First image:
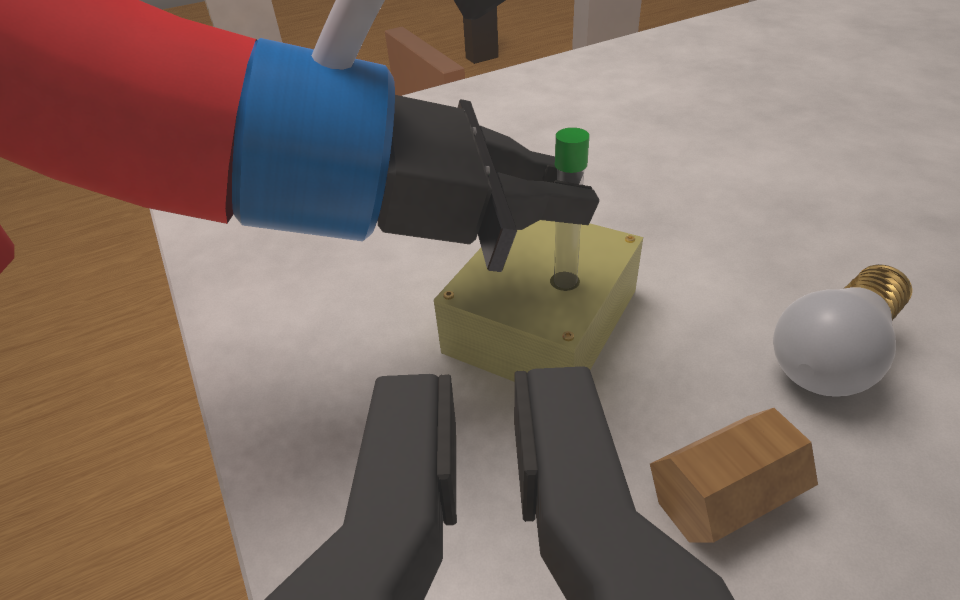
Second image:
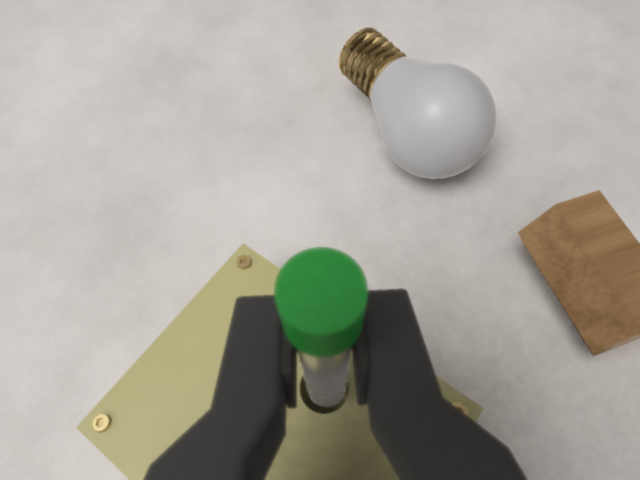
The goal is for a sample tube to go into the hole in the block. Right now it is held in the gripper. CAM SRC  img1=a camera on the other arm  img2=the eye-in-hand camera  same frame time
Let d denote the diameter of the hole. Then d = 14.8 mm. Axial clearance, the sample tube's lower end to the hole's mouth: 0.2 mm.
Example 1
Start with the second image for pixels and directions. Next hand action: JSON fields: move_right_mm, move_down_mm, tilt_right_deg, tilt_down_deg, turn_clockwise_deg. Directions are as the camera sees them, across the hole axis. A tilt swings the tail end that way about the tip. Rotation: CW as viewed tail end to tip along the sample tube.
{"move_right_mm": -0.7, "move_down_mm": 0.1, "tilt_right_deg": 0, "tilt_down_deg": 0, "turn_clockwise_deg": 0}
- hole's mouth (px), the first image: [564, 281]
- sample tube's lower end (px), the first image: [565, 281]
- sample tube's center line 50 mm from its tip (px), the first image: [569, 194]
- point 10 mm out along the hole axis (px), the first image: [565, 265]
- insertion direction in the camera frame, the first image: [0.06, 0.75, 0.66]
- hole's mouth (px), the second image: [324, 387]
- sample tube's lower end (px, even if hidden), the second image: [326, 387]
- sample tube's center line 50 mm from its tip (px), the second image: [323, 341]
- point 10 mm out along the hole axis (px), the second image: [323, 381]
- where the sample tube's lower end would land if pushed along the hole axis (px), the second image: [326, 387]
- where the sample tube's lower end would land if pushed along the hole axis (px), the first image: [565, 281]

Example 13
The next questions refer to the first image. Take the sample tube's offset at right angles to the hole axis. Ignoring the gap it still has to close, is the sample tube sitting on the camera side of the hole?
Yes

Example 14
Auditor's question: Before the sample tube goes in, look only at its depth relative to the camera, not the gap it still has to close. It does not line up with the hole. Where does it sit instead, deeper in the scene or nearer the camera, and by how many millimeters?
Nearer the camera, 0.7 mm
